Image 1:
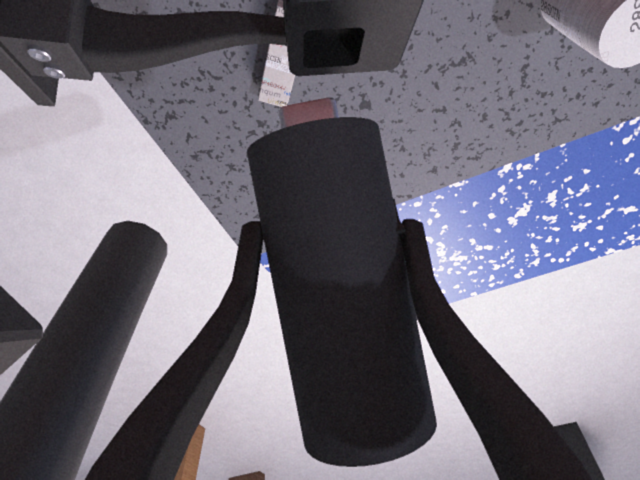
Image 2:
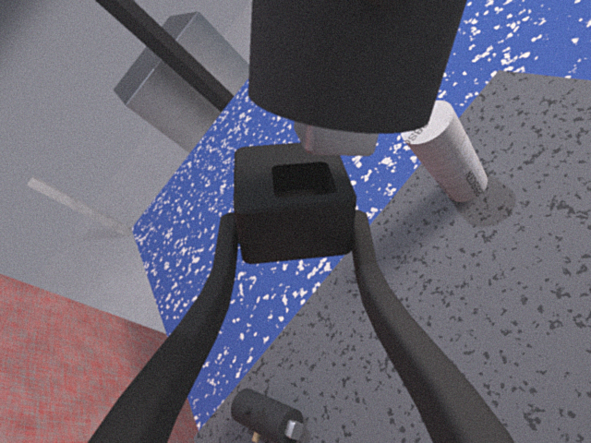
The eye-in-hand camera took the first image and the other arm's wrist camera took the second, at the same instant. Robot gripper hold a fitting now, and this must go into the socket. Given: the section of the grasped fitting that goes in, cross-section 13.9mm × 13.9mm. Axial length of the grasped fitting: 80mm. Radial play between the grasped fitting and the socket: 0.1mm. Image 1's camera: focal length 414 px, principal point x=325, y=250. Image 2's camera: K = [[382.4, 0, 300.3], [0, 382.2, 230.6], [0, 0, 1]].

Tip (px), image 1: x=306, y=111
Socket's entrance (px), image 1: x=332, y=49
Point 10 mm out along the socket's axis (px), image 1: x=337, y=87
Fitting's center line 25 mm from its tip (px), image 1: x=326, y=210
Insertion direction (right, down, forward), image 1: [-0.11, -0.98, 0.16]
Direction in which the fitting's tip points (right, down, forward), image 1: [-0.19, -0.98, 0.00]
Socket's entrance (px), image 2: x=302, y=178
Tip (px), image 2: x=332, y=142
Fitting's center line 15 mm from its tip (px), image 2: x=346, y=61
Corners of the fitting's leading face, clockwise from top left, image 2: x=293, y=128, x=352, y=131, x=374, y=156, x=307, y=154
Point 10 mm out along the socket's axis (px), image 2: x=302, y=139
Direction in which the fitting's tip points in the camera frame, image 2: [-0.12, 0.82, 0.55]
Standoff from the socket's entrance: 12.8 mm
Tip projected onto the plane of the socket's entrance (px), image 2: x=329, y=194
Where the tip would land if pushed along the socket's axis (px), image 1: x=301, y=64

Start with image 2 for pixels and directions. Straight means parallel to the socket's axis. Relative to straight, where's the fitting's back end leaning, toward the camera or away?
It's leaning away from the camera.

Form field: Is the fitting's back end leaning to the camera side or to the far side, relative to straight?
The back end leans 7° to the far side.

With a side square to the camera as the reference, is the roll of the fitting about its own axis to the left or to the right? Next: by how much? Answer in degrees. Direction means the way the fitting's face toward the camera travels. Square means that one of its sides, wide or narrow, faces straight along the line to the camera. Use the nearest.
19° right

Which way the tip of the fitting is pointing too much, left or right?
It points too much to the left.

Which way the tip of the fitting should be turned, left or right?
It should be turned to the right.

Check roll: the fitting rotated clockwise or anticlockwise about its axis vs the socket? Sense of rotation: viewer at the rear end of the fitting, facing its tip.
Anticlockwise

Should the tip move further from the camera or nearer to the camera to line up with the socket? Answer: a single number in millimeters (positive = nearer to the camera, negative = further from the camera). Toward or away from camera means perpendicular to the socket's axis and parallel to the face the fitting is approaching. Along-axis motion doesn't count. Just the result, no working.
-6.6

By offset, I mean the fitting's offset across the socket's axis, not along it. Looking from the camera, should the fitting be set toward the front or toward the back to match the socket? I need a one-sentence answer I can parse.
It should be set toward the back.
